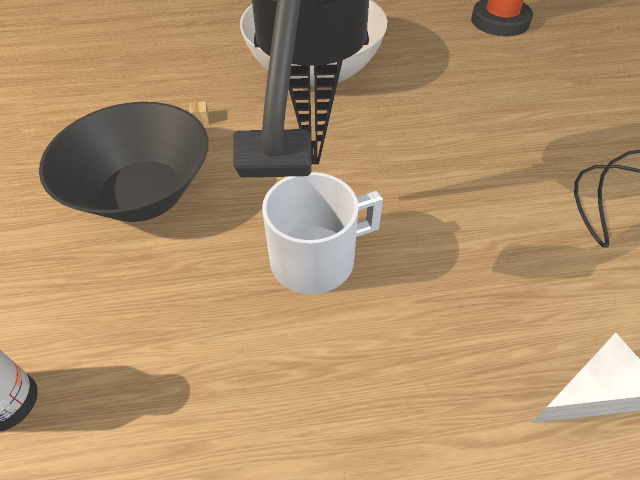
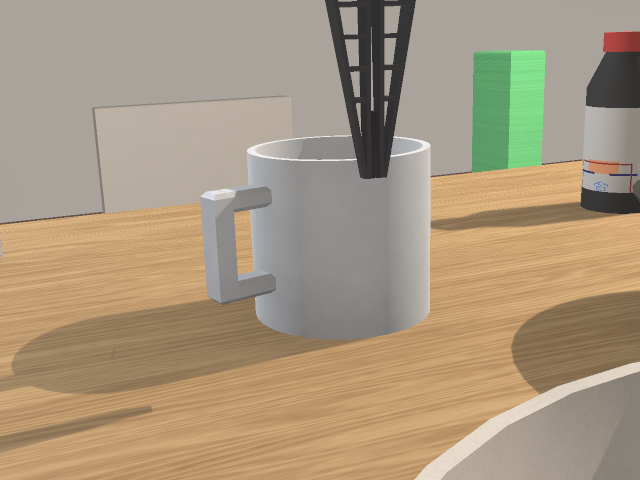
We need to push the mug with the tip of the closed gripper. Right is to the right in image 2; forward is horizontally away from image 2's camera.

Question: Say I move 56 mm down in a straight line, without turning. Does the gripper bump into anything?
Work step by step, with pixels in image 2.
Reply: Path of the gripper's tip: [373, 177] to [375, 312]
Height above the table: 74 mm to 18 mm
Nothing is in the way.
Answer: No
